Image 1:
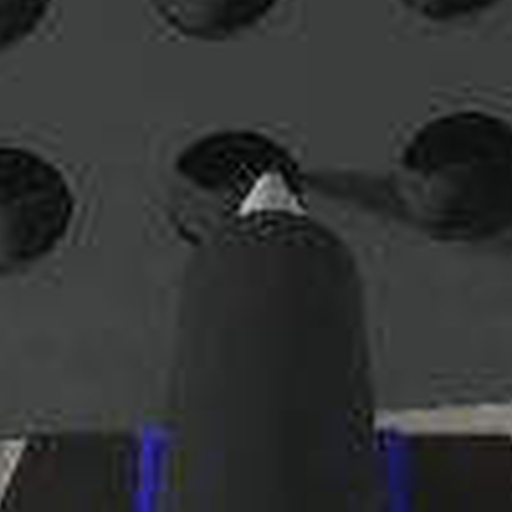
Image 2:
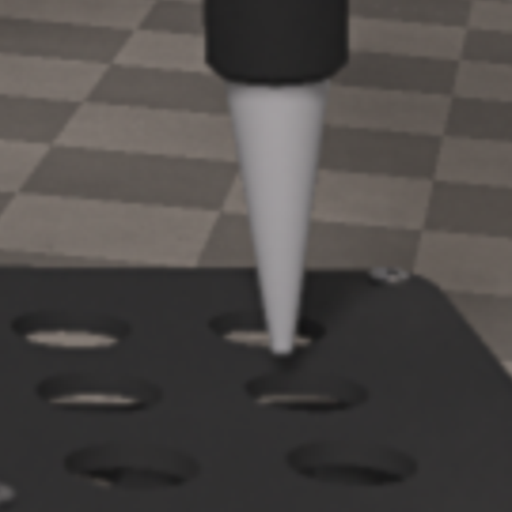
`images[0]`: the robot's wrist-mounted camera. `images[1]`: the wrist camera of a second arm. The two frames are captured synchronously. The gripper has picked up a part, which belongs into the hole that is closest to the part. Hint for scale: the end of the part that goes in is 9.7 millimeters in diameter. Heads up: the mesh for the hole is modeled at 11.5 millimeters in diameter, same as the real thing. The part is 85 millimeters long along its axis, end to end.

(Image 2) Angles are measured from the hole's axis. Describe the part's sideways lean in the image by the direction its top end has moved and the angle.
Left, 5°
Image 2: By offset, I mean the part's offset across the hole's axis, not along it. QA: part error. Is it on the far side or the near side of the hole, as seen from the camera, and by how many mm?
Far side, 2 mm
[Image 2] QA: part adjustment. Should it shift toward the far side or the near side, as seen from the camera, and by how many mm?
Near side, 2 mm
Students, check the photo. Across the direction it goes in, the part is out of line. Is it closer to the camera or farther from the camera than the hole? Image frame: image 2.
Farther
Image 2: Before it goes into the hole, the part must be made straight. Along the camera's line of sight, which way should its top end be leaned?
Away from the camera
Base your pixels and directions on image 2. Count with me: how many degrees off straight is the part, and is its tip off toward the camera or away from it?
4 degrees, away from the camera.
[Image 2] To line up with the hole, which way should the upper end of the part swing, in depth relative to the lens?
Away from the lens
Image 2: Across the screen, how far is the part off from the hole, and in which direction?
3 mm to the left
